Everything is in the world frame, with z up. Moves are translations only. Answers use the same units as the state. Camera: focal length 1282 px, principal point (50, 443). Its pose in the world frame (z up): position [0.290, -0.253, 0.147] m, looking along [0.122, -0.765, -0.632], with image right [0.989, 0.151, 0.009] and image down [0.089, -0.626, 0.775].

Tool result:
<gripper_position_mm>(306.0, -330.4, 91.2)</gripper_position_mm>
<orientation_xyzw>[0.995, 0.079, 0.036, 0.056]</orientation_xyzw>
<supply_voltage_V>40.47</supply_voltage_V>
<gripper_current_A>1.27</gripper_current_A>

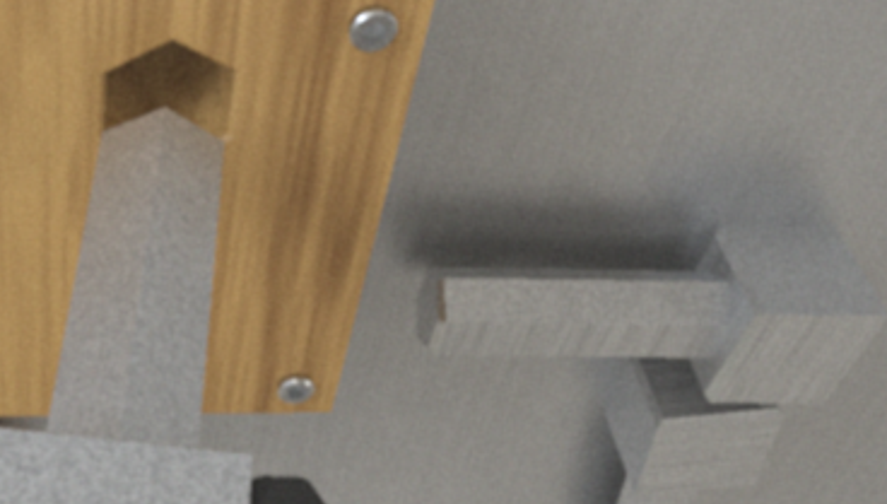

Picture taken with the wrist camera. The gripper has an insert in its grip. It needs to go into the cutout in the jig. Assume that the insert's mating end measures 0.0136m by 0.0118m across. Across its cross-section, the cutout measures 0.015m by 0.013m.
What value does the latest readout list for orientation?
[0.995, 0.079, 0.036, 0.056]

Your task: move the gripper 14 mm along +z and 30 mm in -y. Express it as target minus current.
(0.0, -30.0, 14.0)

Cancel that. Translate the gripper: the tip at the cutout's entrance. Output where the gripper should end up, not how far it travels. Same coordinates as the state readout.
(307.1, -329.8, 83.3)
